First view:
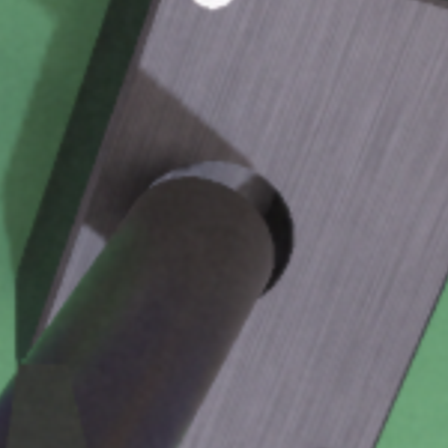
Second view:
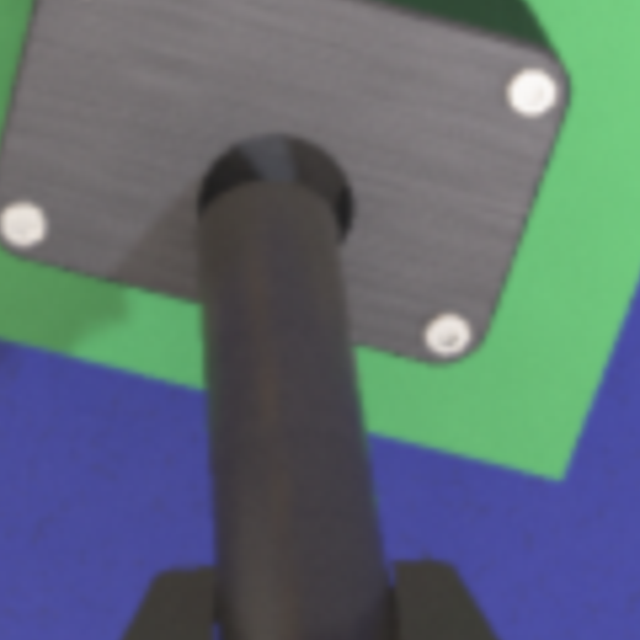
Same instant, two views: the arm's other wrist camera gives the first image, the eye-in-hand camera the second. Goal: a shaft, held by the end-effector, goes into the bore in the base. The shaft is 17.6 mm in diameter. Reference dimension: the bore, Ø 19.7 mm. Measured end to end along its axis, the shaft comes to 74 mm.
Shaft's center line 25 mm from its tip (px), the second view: (282, 384)

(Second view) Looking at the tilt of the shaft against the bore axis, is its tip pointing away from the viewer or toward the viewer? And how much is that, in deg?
21° toward

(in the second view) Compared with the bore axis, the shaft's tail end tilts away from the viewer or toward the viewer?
Away

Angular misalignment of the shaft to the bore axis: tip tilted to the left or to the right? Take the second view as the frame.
Left
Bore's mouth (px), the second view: (275, 208)
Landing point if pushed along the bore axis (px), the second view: (266, 221)
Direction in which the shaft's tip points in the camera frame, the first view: [0.36, -0.38, 0.85]
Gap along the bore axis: 4.3 mm
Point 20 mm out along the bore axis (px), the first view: (228, 318)
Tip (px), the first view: (198, 246)
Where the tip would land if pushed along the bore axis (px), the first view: (195, 230)
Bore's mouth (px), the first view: (210, 239)
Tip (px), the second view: (266, 234)

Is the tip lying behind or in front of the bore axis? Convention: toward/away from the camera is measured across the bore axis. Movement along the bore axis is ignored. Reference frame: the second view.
Behind

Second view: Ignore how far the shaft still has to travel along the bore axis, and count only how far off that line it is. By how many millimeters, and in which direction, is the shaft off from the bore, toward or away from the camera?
1.8 mm away from the camera
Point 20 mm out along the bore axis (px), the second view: (276, 269)

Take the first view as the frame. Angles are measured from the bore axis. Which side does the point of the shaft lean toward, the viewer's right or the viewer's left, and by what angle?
The viewer's right, 22°

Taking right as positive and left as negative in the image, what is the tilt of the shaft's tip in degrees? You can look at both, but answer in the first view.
22°
